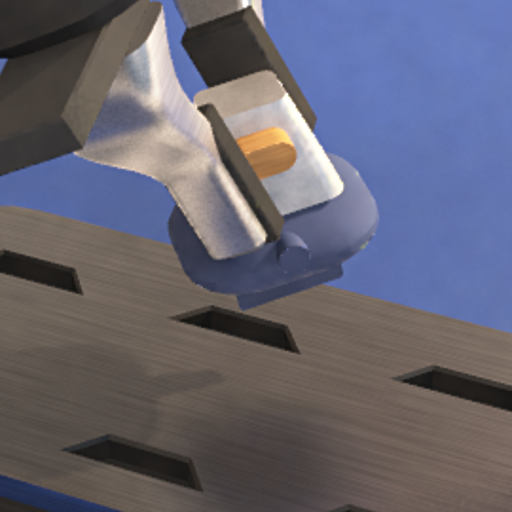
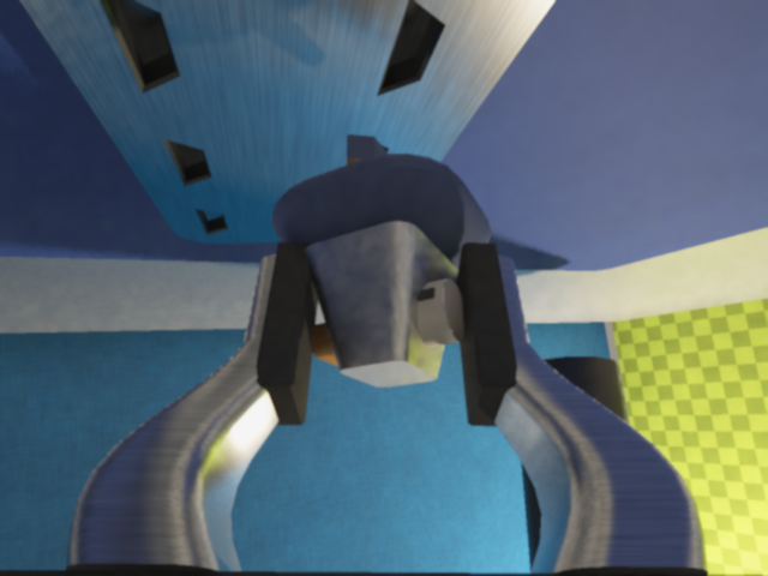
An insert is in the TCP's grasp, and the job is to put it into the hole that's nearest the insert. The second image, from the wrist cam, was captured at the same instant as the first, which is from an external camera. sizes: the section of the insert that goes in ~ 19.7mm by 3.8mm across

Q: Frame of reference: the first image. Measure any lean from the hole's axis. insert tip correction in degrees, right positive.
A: -14
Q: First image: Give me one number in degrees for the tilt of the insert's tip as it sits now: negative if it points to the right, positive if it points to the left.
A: -14°
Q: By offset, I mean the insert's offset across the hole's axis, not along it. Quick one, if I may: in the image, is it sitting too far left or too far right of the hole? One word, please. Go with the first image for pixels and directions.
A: right
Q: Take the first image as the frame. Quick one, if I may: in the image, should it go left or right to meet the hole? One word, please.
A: left
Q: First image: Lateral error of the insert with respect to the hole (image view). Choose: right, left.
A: Right
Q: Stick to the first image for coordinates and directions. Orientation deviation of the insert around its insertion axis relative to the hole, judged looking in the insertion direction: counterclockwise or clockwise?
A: counterclockwise
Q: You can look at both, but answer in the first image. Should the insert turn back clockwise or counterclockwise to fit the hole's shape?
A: clockwise
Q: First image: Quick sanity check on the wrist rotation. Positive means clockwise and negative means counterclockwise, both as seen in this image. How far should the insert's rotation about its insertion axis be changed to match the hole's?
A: 38°
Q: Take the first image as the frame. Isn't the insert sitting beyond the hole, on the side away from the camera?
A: No
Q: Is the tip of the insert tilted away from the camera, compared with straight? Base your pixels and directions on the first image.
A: Yes
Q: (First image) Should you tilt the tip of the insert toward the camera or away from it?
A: toward
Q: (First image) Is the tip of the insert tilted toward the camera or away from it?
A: away
